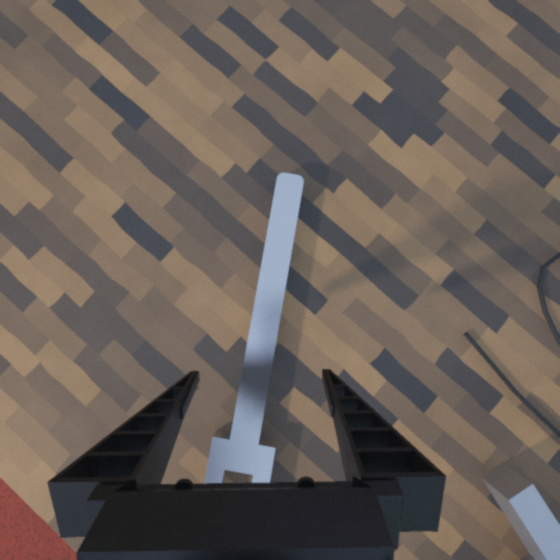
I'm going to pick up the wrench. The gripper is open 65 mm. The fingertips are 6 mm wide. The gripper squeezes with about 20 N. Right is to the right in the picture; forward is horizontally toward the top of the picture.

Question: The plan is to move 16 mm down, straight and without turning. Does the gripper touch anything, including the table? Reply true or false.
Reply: false
